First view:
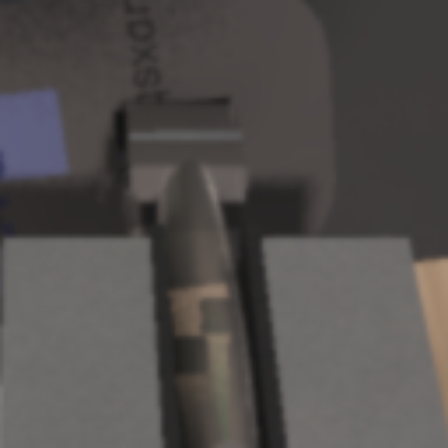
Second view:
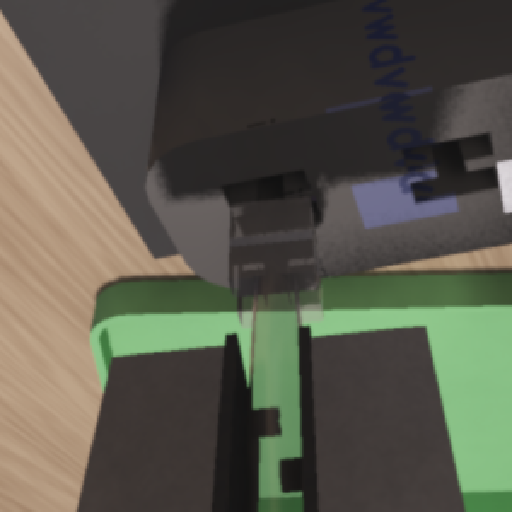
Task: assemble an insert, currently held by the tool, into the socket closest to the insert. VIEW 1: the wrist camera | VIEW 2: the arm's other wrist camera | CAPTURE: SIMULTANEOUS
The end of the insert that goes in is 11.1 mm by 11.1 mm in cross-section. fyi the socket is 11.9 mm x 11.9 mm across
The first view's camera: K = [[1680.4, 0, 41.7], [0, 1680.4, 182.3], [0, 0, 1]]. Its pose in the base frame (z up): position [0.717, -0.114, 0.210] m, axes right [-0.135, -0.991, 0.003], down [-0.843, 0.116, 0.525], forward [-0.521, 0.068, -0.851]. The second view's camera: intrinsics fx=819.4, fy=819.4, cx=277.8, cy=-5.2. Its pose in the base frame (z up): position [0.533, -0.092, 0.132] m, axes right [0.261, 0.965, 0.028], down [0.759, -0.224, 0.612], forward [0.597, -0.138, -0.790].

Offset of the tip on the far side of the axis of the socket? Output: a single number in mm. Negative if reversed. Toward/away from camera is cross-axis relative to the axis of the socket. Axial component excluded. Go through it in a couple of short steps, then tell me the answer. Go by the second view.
The second view: tip at [275, 224], socket at [272, 204]
The first view: tip at [177, 146], socket at [176, 153]
Let g be the gap along the axis, d the offset away from the second view's camera, and s the offset to the right in the second view
s ≈ 0.3 mm
In the second view it looks 2.7 mm out along the axis: 0.79 g + 0.61 d = 2.7
In the first view it looks -0.7 mm out along the axis: 0.52 g - 0.82 d - 0.23 s = -0.7
Solving: g = 1.9 mm, d = 2.0 mm
Answer: +2.0

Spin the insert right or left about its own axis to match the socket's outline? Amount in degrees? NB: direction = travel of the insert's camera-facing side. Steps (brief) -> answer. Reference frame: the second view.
Across its tip, its midline runs from [239, 227] to [312, 220]
Matched to the socket, that would run from [240, 230] to [311, 217]
So it's rolled about 8° right
Answer: Left, 8 degrees

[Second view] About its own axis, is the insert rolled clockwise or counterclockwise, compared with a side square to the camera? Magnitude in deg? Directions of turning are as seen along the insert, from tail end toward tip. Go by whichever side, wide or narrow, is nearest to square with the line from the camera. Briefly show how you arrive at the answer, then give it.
Across its tip, its midline runs from [239, 227] to [312, 220]
Square to the camera, that would run from [238, 224] to [312, 223]
So it's rolled about 7° counterclockwise
Answer: Counterclockwise, 7 degrees

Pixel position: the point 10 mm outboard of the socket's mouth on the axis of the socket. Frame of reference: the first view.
[183, 204]

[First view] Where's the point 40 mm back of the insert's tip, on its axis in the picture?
[213, 401]

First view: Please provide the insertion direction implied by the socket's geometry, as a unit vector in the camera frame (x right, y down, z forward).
[0.00, -0.53, 0.85]

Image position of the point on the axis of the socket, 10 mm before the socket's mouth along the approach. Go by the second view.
[274, 265]

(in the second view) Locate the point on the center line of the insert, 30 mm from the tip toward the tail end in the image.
[280, 439]

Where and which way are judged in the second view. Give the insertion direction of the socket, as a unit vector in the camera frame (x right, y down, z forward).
[-0.03, -0.61, 0.79]

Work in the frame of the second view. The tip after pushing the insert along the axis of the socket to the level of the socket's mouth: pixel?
[275, 213]

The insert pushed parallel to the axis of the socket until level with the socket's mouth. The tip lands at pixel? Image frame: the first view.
[176, 137]

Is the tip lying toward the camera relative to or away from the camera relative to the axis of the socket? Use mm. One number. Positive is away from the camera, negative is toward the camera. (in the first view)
-2.0

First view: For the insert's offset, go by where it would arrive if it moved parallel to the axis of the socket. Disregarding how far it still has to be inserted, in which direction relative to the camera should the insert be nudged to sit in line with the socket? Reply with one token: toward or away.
away
